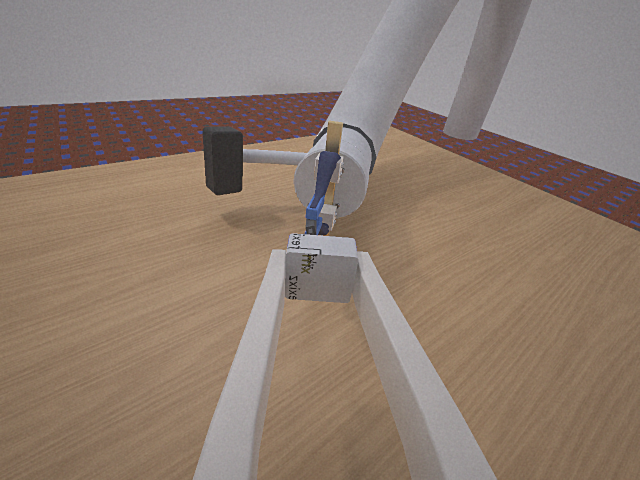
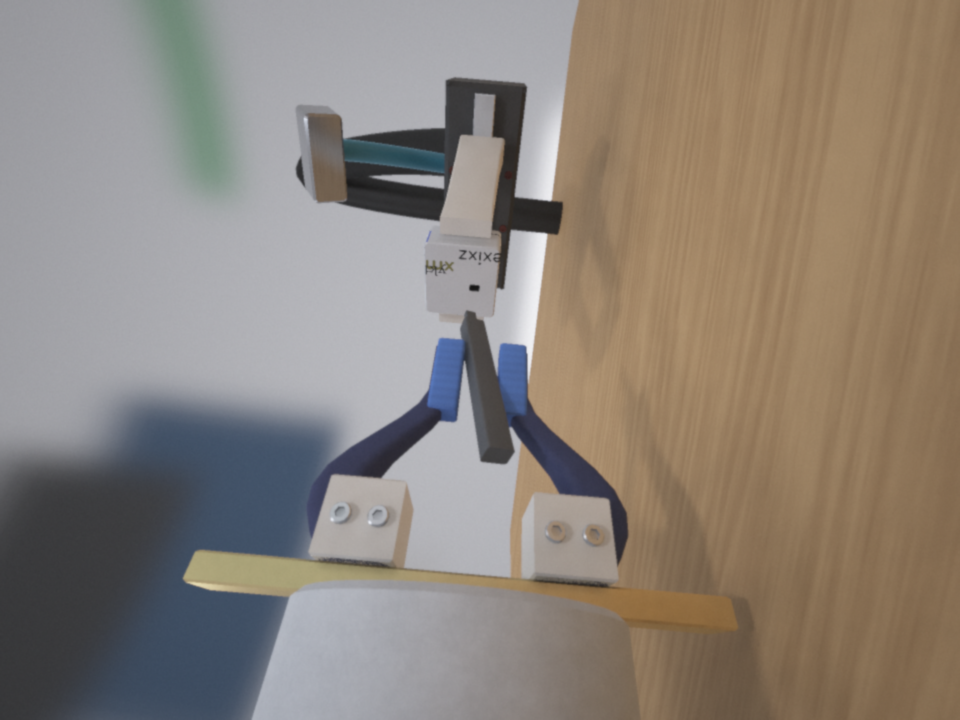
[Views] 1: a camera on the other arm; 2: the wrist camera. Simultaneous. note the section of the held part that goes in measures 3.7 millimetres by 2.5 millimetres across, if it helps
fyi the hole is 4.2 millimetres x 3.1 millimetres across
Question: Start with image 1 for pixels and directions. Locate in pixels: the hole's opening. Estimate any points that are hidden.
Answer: x=322, y=267
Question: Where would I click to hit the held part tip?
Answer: x=310, y=235
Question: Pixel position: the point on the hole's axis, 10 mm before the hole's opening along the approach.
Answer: x=323, y=256
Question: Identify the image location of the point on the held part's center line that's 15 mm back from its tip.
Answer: x=311, y=226
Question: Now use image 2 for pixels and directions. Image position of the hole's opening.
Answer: x=474, y=288
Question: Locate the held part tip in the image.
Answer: x=469, y=313
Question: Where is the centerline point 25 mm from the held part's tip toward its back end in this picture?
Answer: x=478, y=359
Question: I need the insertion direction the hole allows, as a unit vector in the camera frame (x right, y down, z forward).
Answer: [0.06, -0.66, 0.75]
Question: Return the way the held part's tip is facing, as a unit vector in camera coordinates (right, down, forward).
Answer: [-0.13, -0.65, 0.75]
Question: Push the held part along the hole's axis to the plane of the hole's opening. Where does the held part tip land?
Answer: x=475, y=271
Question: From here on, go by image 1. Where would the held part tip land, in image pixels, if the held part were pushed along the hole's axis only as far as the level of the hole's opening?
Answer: x=308, y=266
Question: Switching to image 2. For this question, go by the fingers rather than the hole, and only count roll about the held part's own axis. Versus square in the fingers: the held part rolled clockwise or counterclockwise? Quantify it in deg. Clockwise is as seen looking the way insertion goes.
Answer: Hard to tell from this view: probably between 40 deg clockwise and 9 deg clockwise. A closer look or another angle would help.
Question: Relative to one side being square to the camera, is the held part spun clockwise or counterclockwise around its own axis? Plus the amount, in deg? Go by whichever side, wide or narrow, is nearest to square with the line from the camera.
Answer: Hard to tell from this view: probably between 37 deg clockwise and 6 deg clockwise. I'd look again from closer, or from another side.
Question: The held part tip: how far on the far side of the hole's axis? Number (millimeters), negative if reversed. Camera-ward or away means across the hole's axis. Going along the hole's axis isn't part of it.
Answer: -7.9
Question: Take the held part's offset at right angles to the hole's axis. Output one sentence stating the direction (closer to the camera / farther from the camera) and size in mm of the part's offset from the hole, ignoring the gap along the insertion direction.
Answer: The part is 7.9 mm closer to the camera.
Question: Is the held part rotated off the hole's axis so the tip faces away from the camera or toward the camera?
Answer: Away
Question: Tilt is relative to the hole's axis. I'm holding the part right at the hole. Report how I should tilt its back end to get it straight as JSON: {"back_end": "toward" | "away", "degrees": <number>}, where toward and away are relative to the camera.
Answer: {"back_end": "away", "degrees": 2}
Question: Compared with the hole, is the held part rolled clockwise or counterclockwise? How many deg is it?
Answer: Hard to tell from this view: somewhere between 35 deg clockwise and 4 deg clockwise. I'd look again from closer, or from another side.
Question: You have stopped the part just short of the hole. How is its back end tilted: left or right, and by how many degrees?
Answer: Right, 11°
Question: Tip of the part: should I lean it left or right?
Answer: Right.
